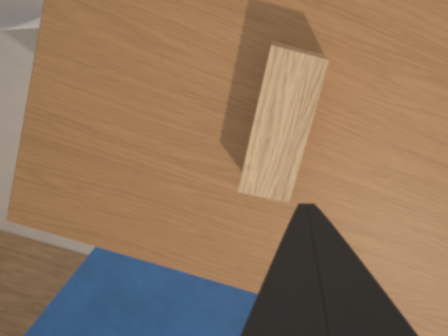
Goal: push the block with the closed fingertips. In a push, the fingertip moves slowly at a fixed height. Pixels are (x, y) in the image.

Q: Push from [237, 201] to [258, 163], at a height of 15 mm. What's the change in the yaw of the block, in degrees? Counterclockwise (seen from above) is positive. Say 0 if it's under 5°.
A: 0
